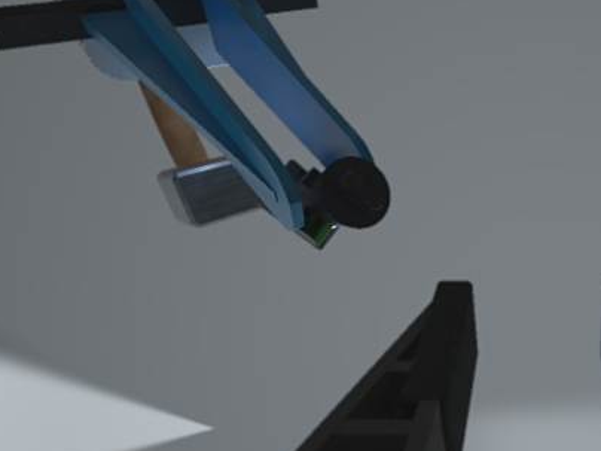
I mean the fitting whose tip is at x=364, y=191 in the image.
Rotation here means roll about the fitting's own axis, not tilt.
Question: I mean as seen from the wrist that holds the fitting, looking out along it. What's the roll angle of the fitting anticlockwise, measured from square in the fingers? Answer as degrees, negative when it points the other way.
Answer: -32
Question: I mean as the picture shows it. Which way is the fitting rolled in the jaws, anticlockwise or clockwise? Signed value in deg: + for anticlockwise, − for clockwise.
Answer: 32
